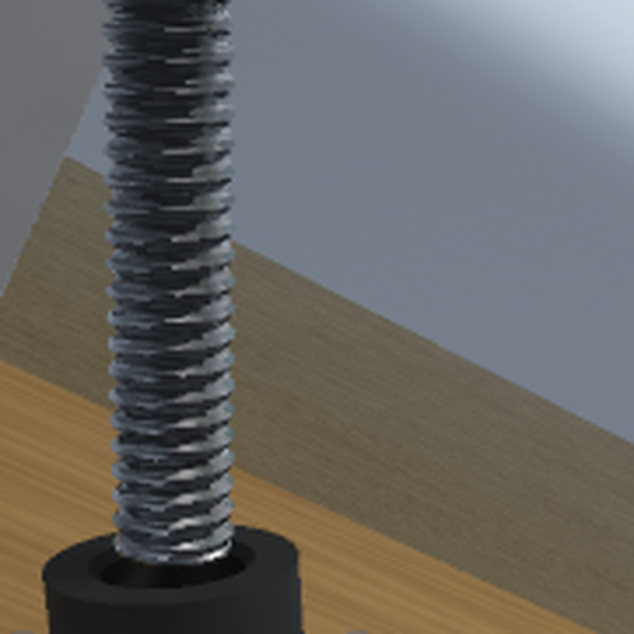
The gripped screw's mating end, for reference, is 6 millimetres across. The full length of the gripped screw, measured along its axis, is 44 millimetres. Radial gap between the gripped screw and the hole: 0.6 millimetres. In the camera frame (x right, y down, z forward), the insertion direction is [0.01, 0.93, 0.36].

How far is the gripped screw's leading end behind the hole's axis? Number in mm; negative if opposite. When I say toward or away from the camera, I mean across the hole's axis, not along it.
0.5
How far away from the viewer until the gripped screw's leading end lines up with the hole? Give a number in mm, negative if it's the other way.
-0.5
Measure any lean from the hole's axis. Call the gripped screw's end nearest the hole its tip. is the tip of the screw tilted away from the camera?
yes
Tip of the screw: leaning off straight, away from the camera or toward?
Away
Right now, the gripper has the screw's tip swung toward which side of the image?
Left
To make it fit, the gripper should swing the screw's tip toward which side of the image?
Right
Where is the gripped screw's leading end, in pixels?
[173, 548]
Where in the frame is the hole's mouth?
[172, 561]
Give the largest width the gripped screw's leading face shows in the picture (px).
117 px
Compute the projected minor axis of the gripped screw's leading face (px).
47 px
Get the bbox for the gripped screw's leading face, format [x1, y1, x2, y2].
[115, 525, 231, 572]
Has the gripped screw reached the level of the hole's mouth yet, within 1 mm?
yes
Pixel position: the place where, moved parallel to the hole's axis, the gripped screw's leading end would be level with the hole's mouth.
[174, 557]
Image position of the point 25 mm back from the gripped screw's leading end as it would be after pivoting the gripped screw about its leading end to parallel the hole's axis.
[124, 20]
